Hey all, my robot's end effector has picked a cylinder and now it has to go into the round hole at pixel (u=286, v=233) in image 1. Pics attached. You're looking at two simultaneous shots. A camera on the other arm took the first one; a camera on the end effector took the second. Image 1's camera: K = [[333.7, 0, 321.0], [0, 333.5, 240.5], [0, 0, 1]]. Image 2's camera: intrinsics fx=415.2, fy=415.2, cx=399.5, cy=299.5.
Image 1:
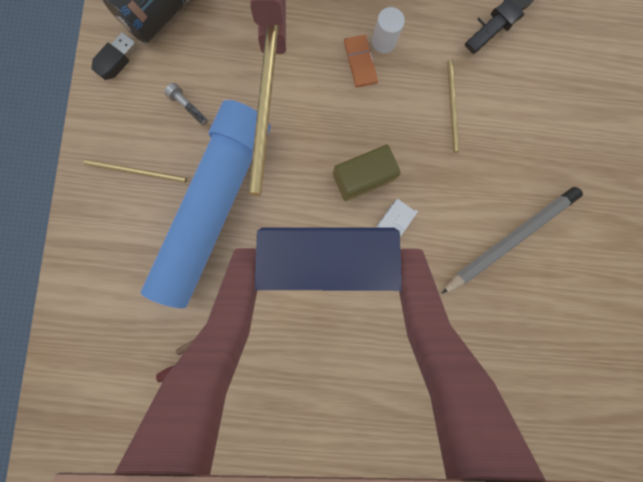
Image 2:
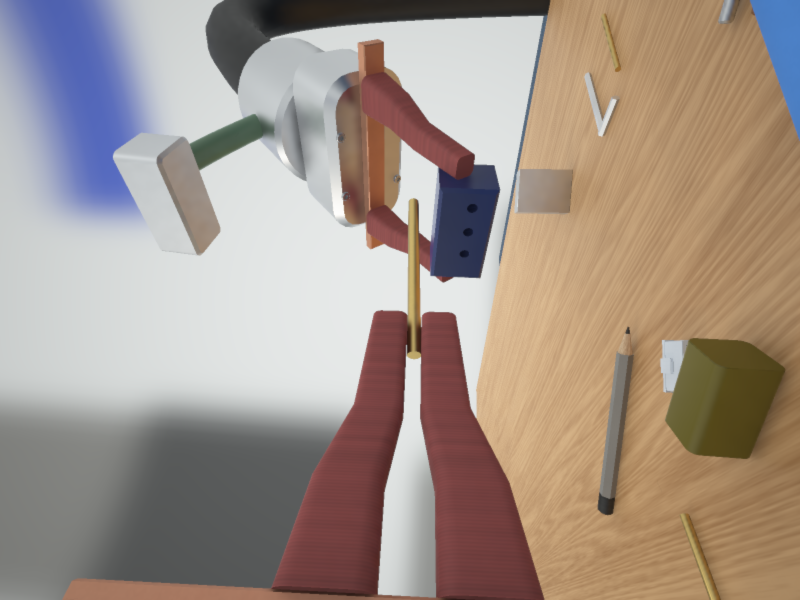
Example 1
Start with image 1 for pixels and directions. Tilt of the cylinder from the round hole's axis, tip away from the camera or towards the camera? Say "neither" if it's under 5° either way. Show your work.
Tip at [254, 194]
50 mm back along its center line: [269, 52]
If it were straight, that would be at [259, 49]
The difference has a component of 1.2 px away from the camera
At about 2.07 px/mm, that's 1.2 / 2.07 = 0.6 mm
Its tail end leans asin(0.6 / 50) = 1° that way, so its tip points towards the camera
Answer: neither

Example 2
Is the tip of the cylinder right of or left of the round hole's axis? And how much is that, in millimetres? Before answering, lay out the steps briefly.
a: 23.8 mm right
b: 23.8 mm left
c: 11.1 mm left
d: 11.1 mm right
Tip at [254, 194], round hole at [286, 233]
Gap along the axis ≈ 8.3 mm
Pushed straight in, it lands at [253, 220]
Its miss has a component of 32.3 px left
Scale that way ≈ 2.92 px/mm
Offset = 32.3 / 2.92 = 11.1 mm
Answer: c

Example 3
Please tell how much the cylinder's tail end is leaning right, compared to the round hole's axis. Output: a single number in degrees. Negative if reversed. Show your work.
Tip at [254, 194]
50 mm back along its center line: [269, 52]
If it were straight, that would be at [259, 49]
The difference has a component of 10.0 px right
At about 3.03 px/mm, that's 10.0 / 3.03 = 3.3 mm
Its tail end leans asin(3.3 / 50) = 4° that way, so its tip points left
Answer: +4

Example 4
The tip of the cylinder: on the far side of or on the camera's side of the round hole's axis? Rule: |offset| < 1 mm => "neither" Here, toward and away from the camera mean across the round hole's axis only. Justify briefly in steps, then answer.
Image 1: tip at [254, 194], round hole at [286, 233]
Image 2: tip at [413, 202], round hole at [472, 208]
Let g be the gap along the axis, d the offset away from image 1's camera, and s the offset to the right in image 1
s ≈ -11.0 mm
In image 1 it looks 12.1 mm out along the axis: 0.99 g - 0.16 d - 0.01 s = 12.1
In image 2 it looks -21.7 mm across the axis (right is positive): 1.0 d - 0.1 s = -21.7
Solving: g = 8.4 mm, d = -22.8 mm
Answer: Camera's side

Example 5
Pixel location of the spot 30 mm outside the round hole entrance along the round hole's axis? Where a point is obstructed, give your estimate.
[287, 158]

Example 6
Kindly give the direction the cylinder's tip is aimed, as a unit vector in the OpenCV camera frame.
[-0.07, 0.98, -0.16]

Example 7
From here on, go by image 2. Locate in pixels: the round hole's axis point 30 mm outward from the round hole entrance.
[479, 255]

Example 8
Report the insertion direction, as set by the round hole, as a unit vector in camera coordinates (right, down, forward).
[0.04, -0.72, 0.69]

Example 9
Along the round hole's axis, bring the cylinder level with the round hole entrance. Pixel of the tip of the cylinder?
[413, 190]
